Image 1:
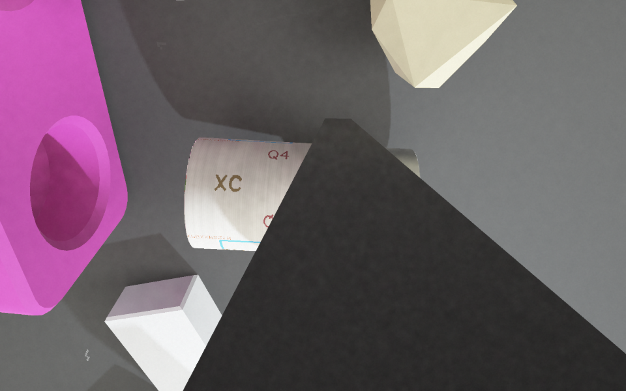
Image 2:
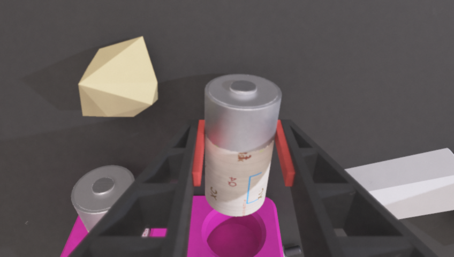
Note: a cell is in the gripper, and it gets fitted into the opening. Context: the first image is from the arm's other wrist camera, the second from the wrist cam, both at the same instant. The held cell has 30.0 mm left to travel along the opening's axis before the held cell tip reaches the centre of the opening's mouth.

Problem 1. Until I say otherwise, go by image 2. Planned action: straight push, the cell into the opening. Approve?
Not yet. Swing the cell's back end 5.4 degrees towards the camera, pivoting on its tip. Then push it straight in.
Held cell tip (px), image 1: (197, 192)
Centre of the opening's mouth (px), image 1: (75, 183)
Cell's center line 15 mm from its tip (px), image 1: (261, 195)
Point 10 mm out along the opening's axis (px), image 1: (115, 186)
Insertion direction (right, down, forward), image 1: [-0.99, -0.07, 0.08]
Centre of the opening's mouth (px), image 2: (233, 230)
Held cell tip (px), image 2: (235, 192)
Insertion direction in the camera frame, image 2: [0.00, 0.77, 0.64]
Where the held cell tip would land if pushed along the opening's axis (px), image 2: (233, 230)
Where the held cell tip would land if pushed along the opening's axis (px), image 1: (75, 183)
